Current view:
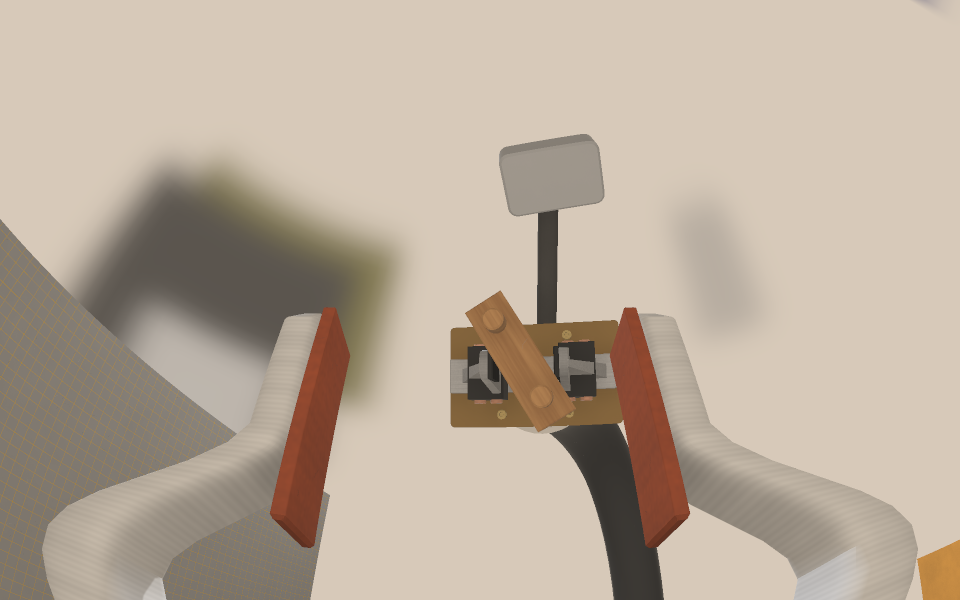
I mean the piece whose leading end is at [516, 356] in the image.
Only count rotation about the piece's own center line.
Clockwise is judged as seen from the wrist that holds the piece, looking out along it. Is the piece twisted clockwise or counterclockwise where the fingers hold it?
Clockwise
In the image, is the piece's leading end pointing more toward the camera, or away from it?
Toward
